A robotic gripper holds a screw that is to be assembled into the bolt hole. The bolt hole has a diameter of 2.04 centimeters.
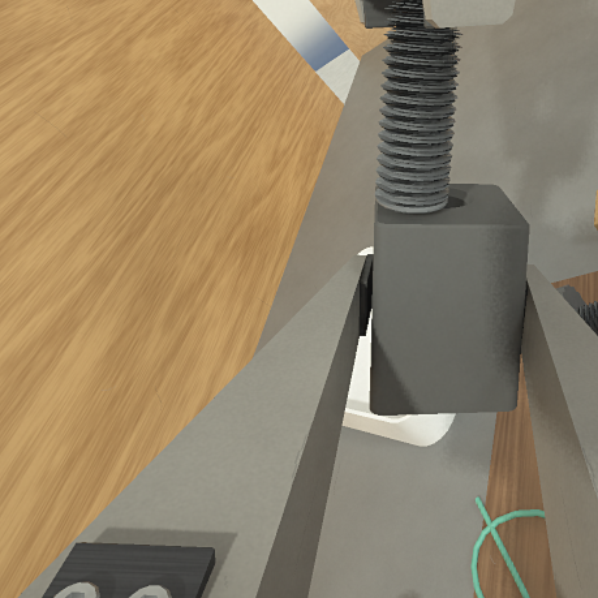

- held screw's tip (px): [411, 200]
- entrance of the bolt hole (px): [432, 196]
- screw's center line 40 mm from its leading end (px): [422, 50]
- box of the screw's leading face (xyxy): [377, 189, 445, 213]
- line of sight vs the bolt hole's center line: 75 degrees
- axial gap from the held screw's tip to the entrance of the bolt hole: 2.6 mm
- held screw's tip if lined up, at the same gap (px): [433, 187]
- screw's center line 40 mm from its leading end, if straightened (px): [417, 49]
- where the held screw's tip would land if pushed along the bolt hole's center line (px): [411, 210]

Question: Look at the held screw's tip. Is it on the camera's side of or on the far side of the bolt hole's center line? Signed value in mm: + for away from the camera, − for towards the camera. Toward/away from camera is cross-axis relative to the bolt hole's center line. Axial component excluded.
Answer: -14.5

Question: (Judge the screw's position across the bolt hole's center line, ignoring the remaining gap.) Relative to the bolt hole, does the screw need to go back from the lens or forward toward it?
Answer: Back from the lens, 14.5 mm.

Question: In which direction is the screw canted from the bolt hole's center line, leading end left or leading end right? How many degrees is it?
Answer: left, 2 degrees

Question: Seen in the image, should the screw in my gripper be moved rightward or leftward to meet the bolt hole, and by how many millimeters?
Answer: Rightward, 5.9 mm

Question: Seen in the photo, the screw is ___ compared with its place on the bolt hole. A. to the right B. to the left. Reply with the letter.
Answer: B

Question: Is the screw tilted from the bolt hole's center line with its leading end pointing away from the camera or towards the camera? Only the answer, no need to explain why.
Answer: away

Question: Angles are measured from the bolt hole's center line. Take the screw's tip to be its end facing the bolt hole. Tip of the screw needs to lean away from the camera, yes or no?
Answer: No
